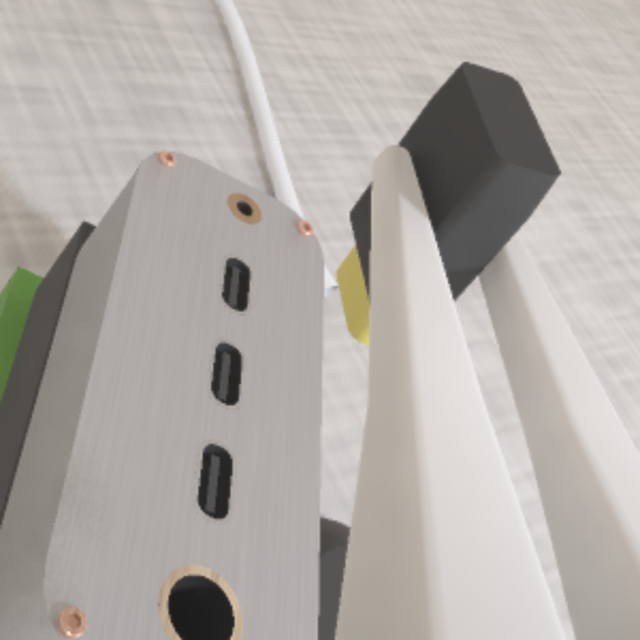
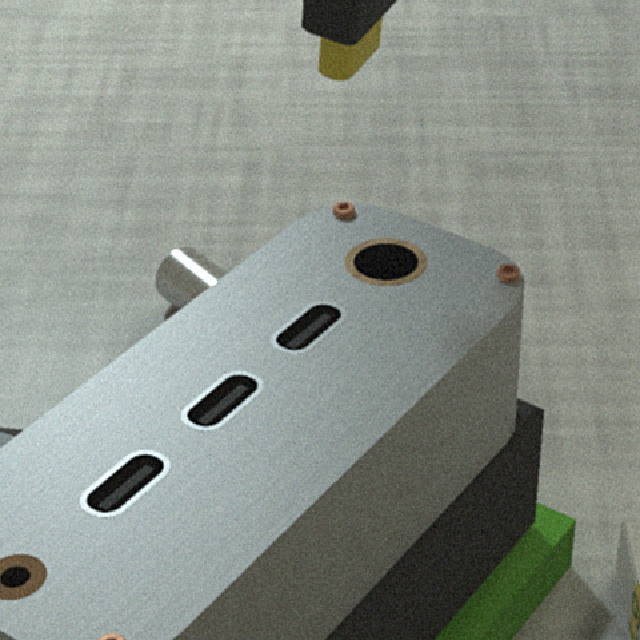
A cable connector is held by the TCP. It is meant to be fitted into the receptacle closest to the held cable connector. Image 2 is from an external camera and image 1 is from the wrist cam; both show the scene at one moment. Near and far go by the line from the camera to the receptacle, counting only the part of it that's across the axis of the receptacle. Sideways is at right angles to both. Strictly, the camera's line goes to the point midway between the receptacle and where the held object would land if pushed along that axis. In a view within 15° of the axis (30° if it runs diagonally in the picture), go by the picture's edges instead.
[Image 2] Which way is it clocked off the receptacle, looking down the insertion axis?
Counterclockwise
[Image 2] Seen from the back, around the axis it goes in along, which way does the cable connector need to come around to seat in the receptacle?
Clockwise
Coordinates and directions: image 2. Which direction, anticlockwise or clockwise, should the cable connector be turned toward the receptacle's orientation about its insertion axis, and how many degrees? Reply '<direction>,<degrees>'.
clockwise,9.9
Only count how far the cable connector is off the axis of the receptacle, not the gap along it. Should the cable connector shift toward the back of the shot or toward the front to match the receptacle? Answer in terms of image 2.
Toward the back
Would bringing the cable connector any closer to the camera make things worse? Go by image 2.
Yes
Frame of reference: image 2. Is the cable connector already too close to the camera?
Yes
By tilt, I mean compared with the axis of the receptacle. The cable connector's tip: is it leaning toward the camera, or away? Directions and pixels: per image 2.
away
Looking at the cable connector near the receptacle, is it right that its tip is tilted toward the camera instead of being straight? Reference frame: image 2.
No
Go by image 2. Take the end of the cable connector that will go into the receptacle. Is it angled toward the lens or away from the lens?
Away from the lens
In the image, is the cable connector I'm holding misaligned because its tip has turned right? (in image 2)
No
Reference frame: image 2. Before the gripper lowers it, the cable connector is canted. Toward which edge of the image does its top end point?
Right
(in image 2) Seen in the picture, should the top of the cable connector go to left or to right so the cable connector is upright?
left
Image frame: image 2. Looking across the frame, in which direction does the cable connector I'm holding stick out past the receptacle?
To the right.
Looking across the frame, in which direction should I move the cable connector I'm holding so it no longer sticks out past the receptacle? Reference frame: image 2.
To the left.
